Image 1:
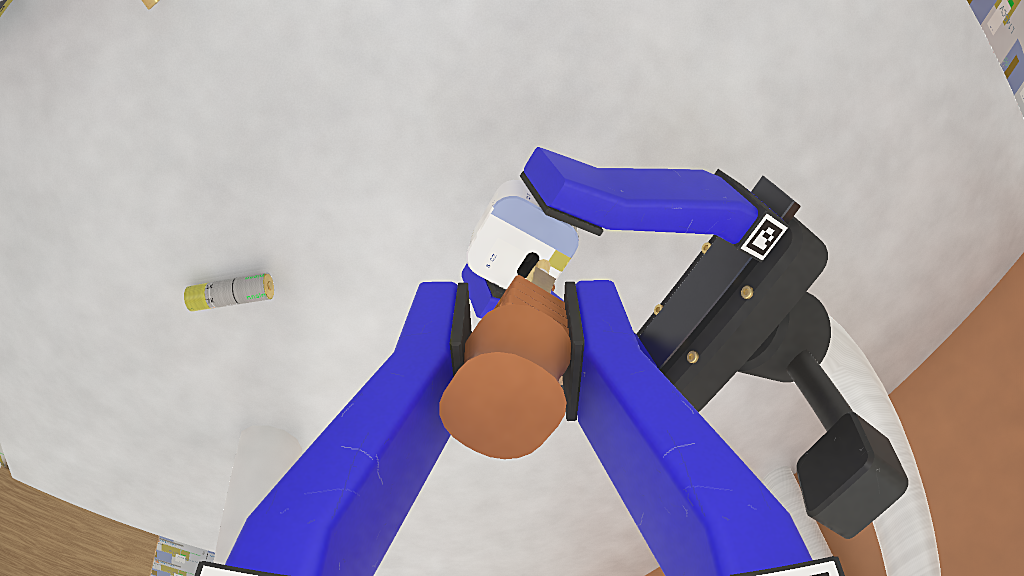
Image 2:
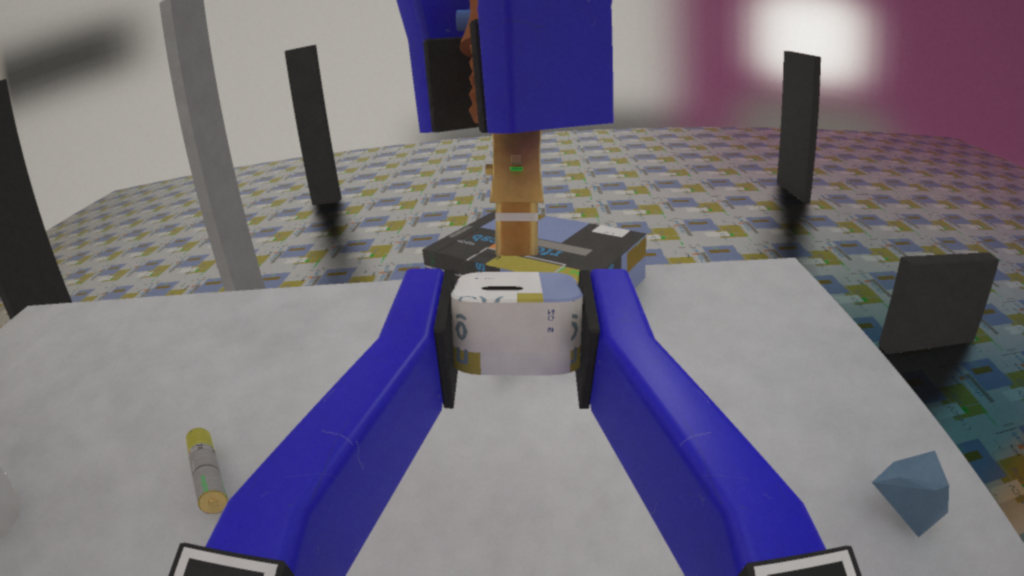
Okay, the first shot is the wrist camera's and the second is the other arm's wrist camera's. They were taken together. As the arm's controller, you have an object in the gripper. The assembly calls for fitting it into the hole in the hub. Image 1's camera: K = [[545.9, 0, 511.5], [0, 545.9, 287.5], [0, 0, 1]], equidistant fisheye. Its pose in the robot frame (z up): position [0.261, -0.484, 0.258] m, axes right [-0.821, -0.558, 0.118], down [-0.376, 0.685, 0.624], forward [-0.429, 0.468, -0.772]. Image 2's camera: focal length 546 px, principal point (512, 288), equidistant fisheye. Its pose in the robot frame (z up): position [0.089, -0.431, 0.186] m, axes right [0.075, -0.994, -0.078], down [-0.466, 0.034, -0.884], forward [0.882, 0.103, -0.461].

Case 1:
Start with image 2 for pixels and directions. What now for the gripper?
Swing the object's tail end 6 degrees toward the viewer, pivoting on its leading end. Move the object 3.0 mm to the left and 2.0 mm away from the viewer. Then slide it straight in.
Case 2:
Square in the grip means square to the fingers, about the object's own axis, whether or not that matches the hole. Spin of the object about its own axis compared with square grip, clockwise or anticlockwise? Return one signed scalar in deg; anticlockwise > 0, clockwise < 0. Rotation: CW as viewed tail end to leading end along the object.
-31
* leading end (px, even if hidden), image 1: (539, 271)
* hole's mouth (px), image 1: (528, 265)
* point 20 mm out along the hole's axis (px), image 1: (525, 299)
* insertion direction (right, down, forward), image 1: [0.06, -0.47, 0.88]
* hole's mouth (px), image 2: (502, 288)
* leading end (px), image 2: (516, 255)
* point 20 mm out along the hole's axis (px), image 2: (502, 194)
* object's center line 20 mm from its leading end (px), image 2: (516, 158)
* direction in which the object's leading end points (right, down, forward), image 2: [0.00, 0.99, 0.13]
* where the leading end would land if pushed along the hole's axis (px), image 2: (516, 290)
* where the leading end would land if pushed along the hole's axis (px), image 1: (539, 260)
